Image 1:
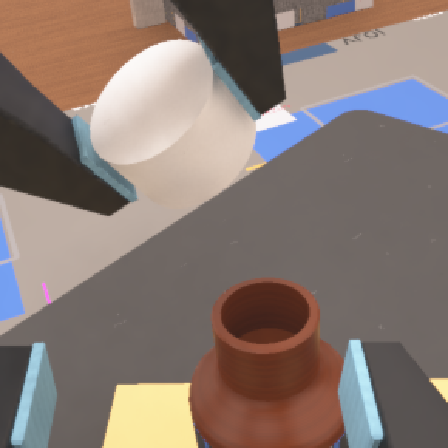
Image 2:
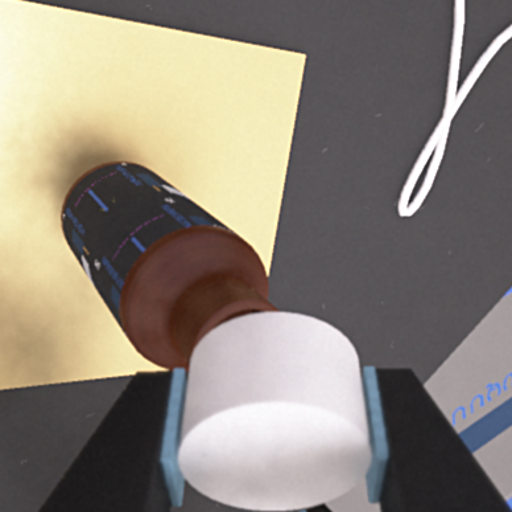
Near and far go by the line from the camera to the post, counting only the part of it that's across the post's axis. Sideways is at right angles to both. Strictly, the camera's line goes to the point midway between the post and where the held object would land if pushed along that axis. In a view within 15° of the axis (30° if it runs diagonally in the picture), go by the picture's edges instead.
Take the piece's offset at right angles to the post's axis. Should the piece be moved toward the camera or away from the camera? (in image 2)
away from the camera
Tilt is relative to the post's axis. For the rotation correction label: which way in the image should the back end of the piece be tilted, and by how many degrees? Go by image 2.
Right, 32°
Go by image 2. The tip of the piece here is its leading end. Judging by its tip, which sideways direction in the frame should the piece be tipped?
Left
